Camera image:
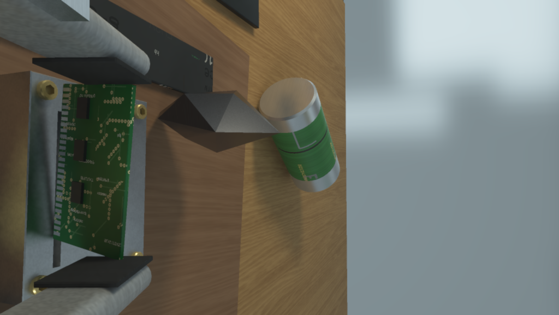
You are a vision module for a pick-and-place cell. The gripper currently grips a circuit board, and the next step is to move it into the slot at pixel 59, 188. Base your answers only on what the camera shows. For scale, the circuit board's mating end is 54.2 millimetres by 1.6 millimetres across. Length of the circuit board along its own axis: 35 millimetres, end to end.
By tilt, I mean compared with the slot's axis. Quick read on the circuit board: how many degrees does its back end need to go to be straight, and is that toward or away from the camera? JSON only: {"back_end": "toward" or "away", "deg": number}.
{"back_end": "away", "deg": 7}
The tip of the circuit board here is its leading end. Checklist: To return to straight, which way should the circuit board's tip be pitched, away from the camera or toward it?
The tip should be pitched 7° toward the camera.
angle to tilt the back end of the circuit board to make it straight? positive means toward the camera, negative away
-7°
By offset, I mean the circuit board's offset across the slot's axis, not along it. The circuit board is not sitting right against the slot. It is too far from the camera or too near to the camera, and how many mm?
Too near to the camera, by 2.5 mm.
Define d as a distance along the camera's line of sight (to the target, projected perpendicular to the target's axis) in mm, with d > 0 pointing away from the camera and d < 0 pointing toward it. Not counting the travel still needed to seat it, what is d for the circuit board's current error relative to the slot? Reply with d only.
-2.5
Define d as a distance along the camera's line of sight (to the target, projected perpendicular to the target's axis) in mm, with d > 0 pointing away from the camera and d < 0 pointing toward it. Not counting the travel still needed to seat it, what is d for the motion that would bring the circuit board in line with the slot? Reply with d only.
2.5
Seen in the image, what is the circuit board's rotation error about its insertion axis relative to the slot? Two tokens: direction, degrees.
anticlockwise 3
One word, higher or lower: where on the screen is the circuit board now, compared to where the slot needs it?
higher
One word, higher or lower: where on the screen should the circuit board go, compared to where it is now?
lower
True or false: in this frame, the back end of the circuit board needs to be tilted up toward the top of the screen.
True
